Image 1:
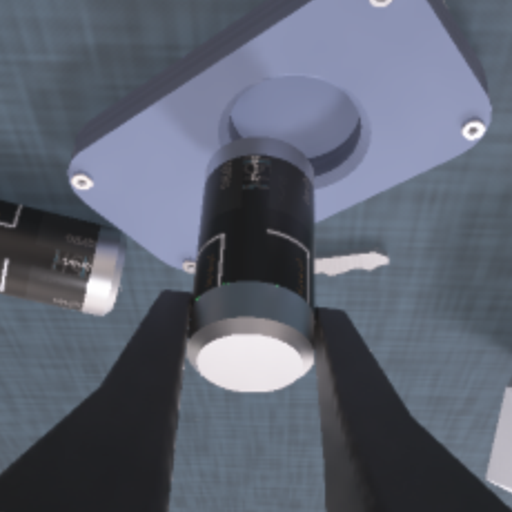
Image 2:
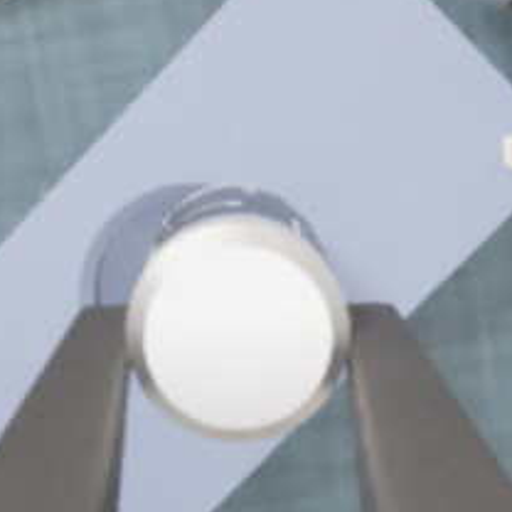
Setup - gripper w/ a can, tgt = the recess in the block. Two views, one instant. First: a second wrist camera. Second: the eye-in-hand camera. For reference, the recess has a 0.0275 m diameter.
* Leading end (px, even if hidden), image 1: (260, 172)
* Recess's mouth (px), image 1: (294, 137)
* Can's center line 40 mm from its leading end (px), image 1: (251, 329)
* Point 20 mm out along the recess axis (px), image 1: (292, 209)
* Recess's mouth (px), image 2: (192, 297)
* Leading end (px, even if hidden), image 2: (237, 265)
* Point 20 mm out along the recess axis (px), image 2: (187, 322)
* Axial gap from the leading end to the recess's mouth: 5.9 mm
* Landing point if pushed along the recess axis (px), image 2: (236, 260)
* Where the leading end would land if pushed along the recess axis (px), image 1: (261, 152)
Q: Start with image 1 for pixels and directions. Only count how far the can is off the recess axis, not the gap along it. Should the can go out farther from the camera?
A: No
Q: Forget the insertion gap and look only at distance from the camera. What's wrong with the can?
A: Too far from the camera.
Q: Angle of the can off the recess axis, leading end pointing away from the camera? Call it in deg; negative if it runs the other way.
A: 1
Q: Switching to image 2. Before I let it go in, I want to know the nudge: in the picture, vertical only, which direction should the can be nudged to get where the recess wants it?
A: Down
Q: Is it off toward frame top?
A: Yes
